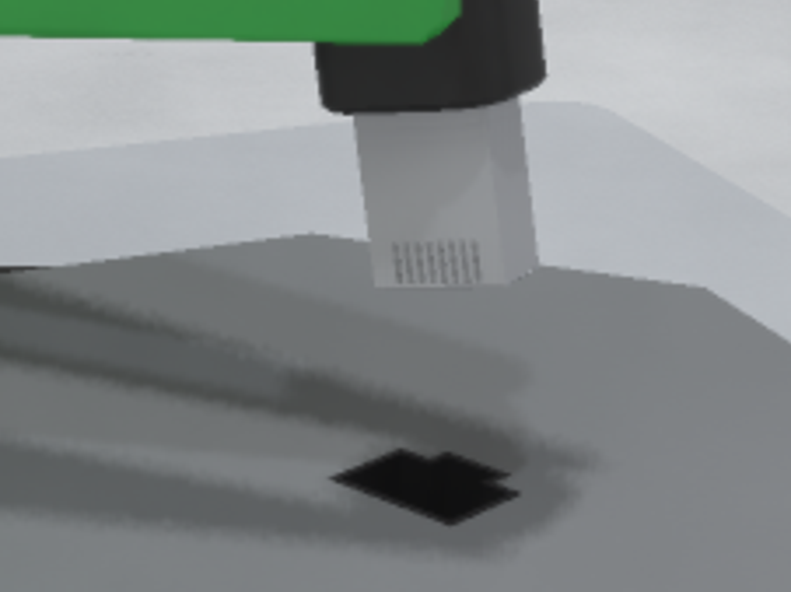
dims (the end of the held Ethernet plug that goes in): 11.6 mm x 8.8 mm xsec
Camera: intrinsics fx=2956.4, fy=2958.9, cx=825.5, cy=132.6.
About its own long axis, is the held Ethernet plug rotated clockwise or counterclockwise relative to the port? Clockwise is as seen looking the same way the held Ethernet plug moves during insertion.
counterclockwise

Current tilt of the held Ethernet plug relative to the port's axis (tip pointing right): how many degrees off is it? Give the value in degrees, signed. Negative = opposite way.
8

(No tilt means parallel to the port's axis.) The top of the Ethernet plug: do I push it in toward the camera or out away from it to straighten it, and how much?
In toward the camera, 8 degrees

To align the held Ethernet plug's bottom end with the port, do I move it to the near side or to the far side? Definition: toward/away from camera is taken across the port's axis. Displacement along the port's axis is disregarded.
far side

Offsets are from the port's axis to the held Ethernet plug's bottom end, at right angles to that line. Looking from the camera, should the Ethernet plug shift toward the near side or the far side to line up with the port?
Far side

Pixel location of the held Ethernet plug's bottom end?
[457, 279]

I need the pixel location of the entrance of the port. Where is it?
[425, 486]

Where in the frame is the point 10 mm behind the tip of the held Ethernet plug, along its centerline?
[442, 158]

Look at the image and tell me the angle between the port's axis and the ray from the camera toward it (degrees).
66°

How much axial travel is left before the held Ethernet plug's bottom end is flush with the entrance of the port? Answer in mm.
19.2 mm

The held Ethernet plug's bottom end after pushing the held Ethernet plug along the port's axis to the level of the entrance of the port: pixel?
[452, 498]
